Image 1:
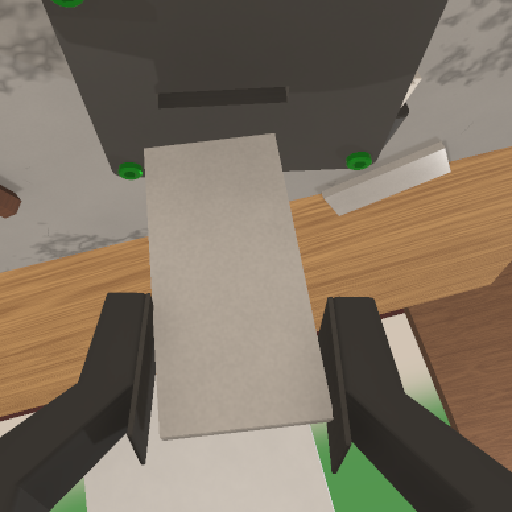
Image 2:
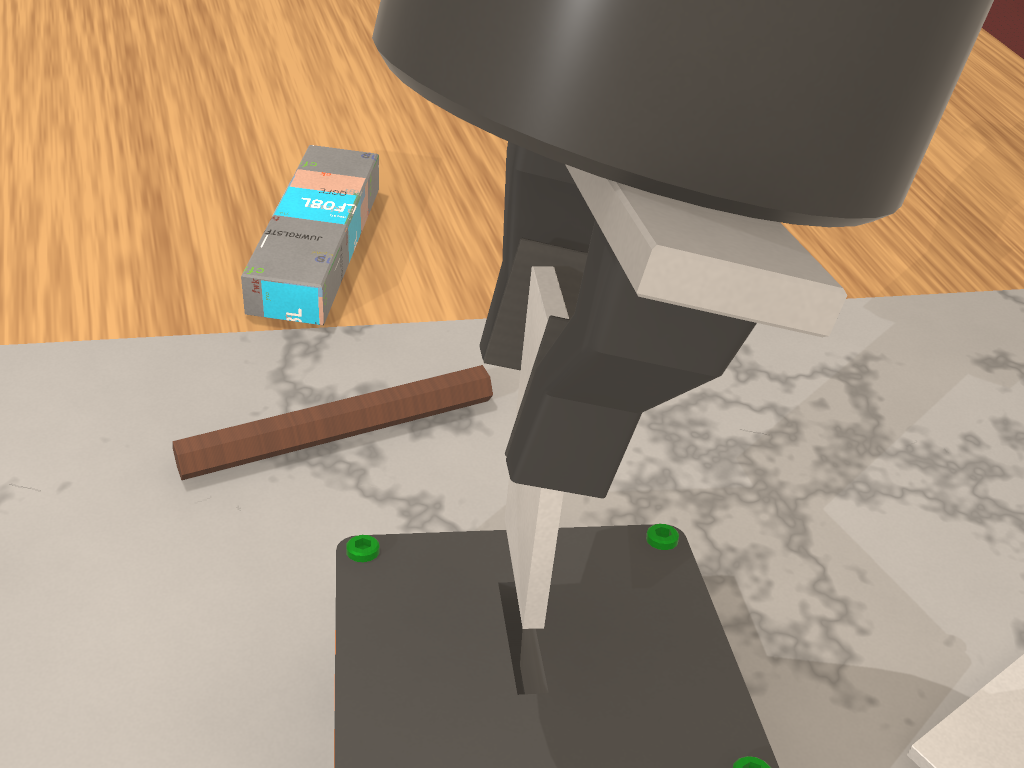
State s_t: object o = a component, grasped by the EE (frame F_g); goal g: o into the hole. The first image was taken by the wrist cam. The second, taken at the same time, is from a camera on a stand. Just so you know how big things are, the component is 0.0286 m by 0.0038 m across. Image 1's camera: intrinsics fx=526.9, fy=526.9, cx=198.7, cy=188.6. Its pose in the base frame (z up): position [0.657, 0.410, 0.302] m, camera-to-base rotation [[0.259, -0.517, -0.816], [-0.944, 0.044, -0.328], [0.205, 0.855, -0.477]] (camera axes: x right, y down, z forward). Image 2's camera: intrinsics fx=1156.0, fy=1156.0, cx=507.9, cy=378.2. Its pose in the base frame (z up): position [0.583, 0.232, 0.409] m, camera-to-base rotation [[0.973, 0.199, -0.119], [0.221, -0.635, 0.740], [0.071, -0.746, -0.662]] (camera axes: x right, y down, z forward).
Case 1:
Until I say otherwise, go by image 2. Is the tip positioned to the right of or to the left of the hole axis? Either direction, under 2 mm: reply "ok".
ok
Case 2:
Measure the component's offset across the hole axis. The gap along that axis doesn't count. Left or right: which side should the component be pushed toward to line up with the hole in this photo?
right
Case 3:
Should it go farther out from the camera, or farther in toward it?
Farther in toward the camera, 3 mm.
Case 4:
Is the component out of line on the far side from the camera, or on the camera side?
On the far side from the camera, 3 mm.
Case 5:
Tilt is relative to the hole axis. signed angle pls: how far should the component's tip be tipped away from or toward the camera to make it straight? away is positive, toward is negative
-5°
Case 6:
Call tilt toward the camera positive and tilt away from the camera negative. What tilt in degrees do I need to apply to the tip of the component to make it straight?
+5°
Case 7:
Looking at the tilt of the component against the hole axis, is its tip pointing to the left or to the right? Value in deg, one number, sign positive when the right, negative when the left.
-2
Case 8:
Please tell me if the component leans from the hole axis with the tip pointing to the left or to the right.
Left
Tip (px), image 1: (209, 145)
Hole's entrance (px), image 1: (222, 97)
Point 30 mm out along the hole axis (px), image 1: (227, 214)
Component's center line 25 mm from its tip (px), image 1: (223, 249)
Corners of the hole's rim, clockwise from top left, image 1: (154, 93), (289, 86), (287, 102), (158, 108)
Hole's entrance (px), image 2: (521, 634)
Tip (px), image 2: (523, 571)
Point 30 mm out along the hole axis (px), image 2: (531, 508)
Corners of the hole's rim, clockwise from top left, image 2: (498, 582), (526, 581), (548, 693), (517, 694)
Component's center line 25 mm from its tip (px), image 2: (535, 469)
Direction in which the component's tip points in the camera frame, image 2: [-0.08, 0.81, 0.58]
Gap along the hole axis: 13 mm
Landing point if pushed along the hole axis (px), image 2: (519, 623)
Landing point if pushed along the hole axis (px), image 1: (208, 98)
